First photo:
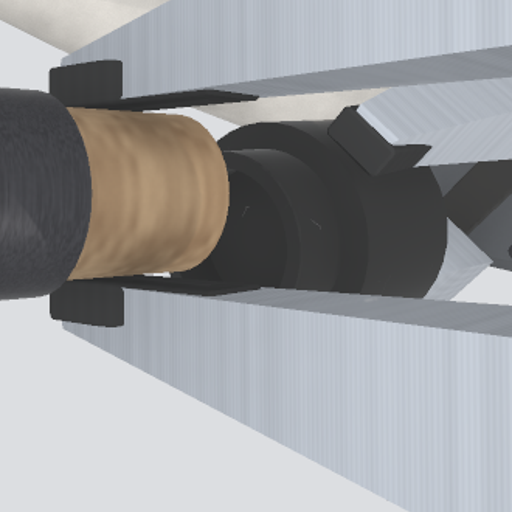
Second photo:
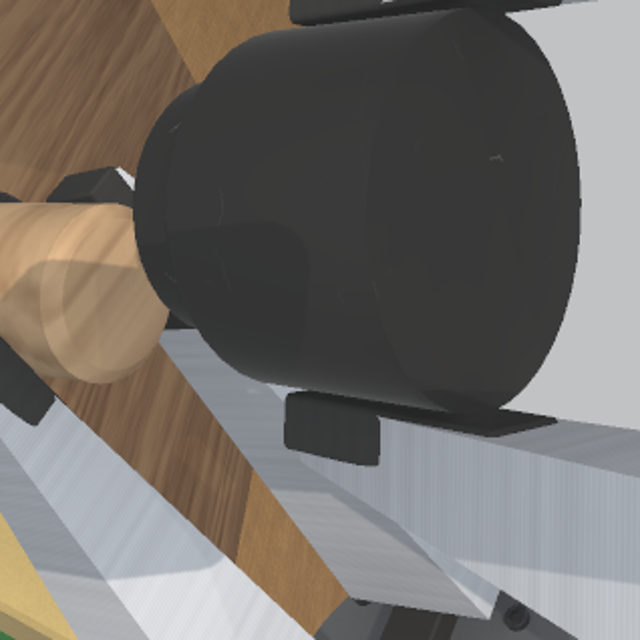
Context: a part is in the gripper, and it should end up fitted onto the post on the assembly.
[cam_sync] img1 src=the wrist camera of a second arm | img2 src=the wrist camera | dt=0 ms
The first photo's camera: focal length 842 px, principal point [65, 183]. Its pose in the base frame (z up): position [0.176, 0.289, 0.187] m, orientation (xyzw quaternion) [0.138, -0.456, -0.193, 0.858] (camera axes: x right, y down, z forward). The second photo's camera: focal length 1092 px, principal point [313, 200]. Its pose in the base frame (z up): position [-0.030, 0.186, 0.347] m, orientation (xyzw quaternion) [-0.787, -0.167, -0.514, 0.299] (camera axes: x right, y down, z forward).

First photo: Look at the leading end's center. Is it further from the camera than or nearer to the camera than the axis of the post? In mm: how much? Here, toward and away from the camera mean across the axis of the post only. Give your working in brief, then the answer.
The first photo: leading end at [225, 242], post at [181, 192]
The second photo: leading end at [229, 206], post at [120, 294]
Let g be the gap along the axis, d the offset away from the first photo's camera, and s the offset downward in the first photo
s ≈ 8.6 mm
In the first photo it looks 7.9 mm out along the axis: 0.73 g - 0.68 d + 0.03 s = 7.9
In the second photo it looks -12.3 mm across the axis (down is positive): -0.68 d - 0.73 s = -12.3
Solving: g = 18.7 mm, d = 8.9 mm
Final answer: Further, 8.9 mm
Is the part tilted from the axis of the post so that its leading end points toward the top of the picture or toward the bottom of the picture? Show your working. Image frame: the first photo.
Leading end at [225, 242]
30 mm back along its center line: [324, 226]
If it were straight, that would be at [331, 236]
The difference has a component of 11.0 px toward the top of the picture
At about 4.97 px/mm, that's 11.0 / 4.97 = 2.2 mm
Its rear end leans asin(2.2 / 30) = 4° that way, so its leading end points toward the bottom of the picture
Final answer: Down
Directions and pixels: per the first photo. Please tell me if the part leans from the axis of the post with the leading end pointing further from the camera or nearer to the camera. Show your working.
Leading end at [225, 242]
30 mm back along its center line: [324, 226]
If it were straight, that would be at [331, 236]
The difference has a component of 6.8 px further from the camera
At about 4.1 px/mm, that's 6.8 / 4.1 = 1.7 mm
Its rear end leans asin(1.7 / 30) = 3° that way, so its leading end points nearer to the camera
Final answer: Nearer
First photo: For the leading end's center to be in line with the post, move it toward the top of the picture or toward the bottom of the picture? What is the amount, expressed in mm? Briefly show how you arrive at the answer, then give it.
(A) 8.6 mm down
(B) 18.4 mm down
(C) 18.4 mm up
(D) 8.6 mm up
Leading end at [225, 242], post at [181, 192]
Gap along the axis ≈ 18.4 mm
Pushed straight on, it lands at [147, 246]
Its miss has a component of 52.7 px toward the bottom of the picture
Scale that way ≈ 6.1 px/mm
Offset = 52.7 / 6.1 = 8.6 mm
Final answer: D
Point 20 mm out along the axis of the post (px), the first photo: [266, 192]
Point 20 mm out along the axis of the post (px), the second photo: [234, 302]
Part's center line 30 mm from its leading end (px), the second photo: [423, 210]
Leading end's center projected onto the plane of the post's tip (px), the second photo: [125, 205]
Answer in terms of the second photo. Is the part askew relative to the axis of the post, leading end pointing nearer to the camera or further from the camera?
Further
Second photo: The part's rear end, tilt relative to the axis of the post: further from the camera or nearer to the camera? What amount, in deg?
Nearer, 5°
